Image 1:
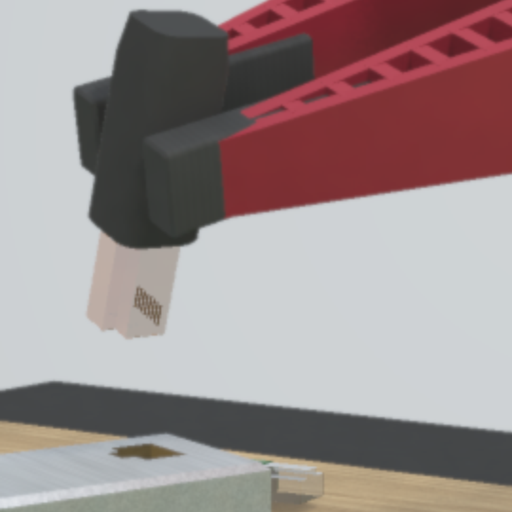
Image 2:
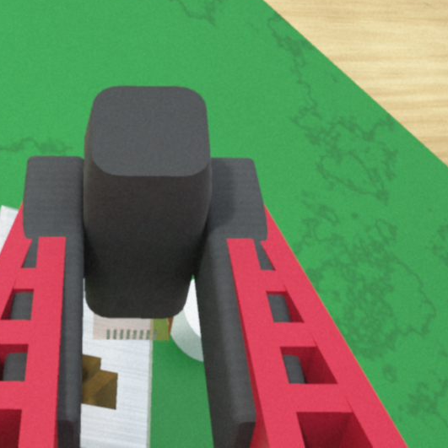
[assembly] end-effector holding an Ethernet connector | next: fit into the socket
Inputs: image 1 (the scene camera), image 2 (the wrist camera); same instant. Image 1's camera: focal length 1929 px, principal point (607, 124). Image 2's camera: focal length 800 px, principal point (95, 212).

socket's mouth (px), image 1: (148, 451)
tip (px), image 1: (126, 320)
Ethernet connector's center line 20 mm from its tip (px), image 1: (147, 199)
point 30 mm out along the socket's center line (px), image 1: (148, 256)
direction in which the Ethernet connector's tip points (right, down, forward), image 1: [-0.23, 0.93, 0.27]
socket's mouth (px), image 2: (85, 385)
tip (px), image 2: (130, 320)
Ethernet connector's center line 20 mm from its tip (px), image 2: (136, 258)
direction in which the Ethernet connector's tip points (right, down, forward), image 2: [-0.01, 0.53, 0.85]
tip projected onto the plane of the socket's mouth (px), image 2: (86, 364)
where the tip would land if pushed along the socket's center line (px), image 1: (125, 454)
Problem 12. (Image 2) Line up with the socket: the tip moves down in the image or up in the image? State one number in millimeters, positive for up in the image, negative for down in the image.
-3.7
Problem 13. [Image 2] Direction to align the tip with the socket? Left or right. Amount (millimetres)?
0.2 mm left
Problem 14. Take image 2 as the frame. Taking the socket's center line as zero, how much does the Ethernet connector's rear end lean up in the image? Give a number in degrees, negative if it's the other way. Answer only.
1
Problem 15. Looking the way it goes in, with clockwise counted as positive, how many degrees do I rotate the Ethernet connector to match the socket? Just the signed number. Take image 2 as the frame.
+3
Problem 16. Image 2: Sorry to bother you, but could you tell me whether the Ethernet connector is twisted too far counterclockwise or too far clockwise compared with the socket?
Counterclockwise
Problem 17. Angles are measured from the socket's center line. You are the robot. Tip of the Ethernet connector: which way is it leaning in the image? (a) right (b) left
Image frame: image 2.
a
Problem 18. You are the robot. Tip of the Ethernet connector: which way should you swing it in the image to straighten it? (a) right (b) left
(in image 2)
b
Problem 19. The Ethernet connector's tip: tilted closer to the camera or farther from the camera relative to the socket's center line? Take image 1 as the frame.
farther
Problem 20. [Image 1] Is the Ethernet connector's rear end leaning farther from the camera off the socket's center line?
no
